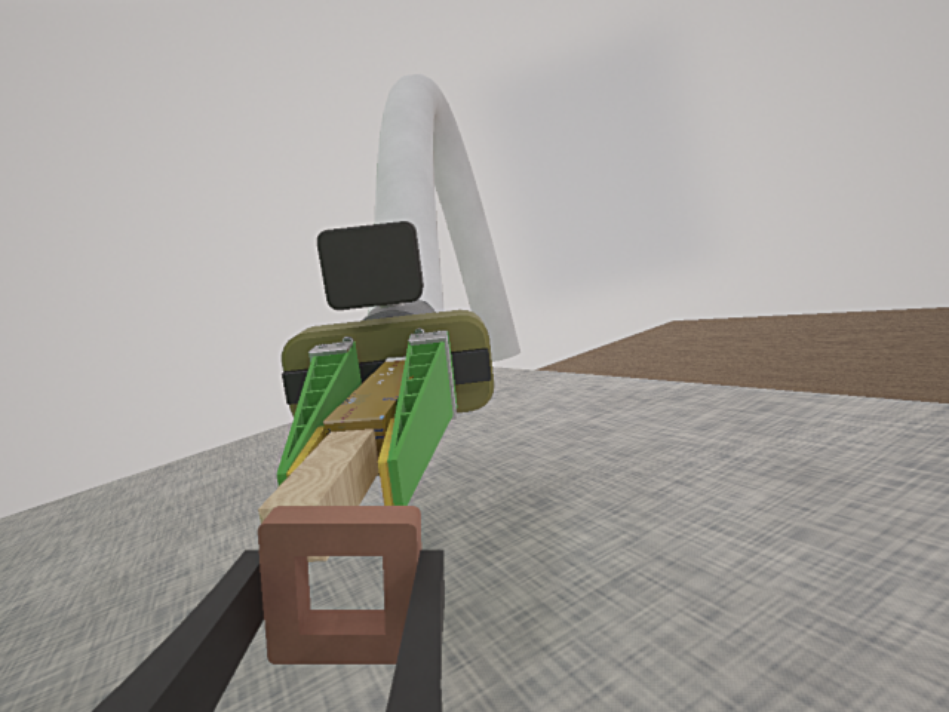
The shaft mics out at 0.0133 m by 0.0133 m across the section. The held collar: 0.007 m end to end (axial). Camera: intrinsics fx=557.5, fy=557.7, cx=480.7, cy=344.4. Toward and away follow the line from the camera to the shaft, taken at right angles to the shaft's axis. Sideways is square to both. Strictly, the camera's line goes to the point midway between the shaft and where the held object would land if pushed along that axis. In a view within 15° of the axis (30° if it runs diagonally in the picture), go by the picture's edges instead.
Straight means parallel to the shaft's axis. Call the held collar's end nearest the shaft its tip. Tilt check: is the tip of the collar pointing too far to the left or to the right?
left
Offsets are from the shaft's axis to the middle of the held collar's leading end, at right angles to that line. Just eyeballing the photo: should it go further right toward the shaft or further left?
It should go further left.
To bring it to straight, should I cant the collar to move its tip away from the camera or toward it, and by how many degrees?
Tip toward the camera, 3°
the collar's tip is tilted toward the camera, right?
no
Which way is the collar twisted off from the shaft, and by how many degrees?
Clockwise, 6°
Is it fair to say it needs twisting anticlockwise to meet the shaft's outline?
Yes
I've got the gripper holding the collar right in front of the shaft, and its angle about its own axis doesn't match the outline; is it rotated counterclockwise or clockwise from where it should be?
It's rotated 6° clockwise from where it should be.
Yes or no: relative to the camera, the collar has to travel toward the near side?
No
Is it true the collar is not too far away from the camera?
Yes
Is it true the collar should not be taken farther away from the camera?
No
